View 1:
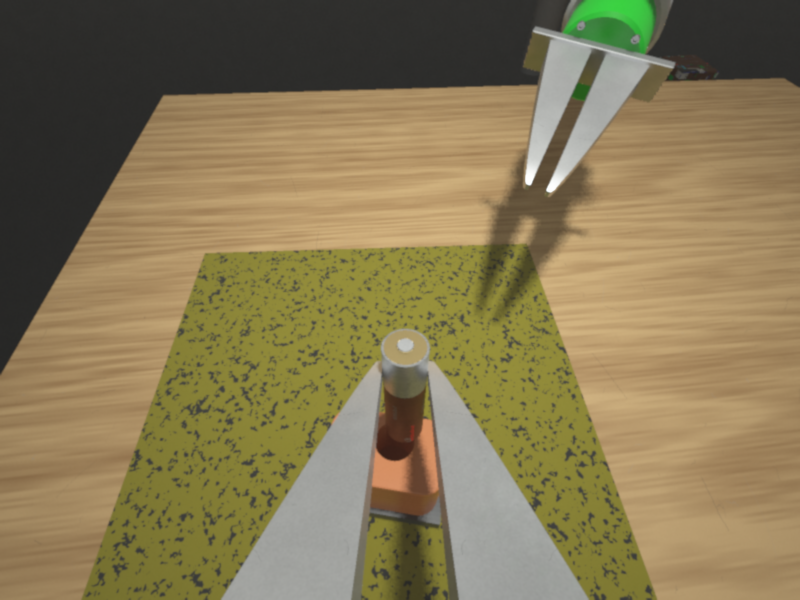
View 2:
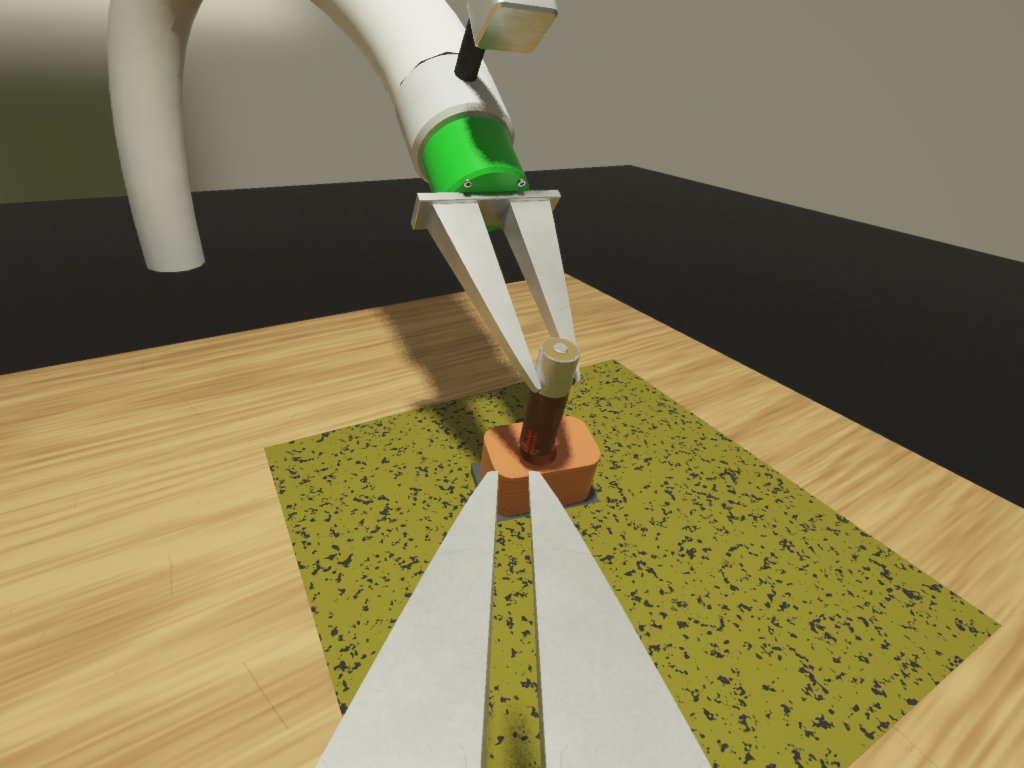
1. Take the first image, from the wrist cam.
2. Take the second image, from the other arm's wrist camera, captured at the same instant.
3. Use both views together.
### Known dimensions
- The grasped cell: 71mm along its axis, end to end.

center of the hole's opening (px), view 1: (394, 440)
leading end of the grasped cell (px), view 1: (404, 424)
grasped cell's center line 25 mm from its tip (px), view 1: (404, 401)
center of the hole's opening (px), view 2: (538, 451)
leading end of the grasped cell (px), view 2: (536, 443)
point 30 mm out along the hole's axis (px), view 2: (545, 416)
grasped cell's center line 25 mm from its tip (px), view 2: (544, 412)
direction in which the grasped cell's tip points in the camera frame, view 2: [-0.15, 0.76, 0.64]
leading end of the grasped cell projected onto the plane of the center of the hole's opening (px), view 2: (533, 457)
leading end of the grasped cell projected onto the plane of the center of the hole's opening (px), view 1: (403, 434)

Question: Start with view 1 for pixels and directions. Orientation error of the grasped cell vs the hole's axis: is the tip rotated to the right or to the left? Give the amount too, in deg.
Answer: 2 degrees right

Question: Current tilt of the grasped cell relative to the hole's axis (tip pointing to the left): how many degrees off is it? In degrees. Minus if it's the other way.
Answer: -2

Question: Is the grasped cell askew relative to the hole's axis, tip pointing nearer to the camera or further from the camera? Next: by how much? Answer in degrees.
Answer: 0 degrees

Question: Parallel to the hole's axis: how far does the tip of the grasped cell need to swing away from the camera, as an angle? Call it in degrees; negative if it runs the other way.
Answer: 0

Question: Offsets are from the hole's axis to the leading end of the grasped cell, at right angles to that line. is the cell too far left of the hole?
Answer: no

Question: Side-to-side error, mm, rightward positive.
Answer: 5 mm

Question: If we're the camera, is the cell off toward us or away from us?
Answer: away from us

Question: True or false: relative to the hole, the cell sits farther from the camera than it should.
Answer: True
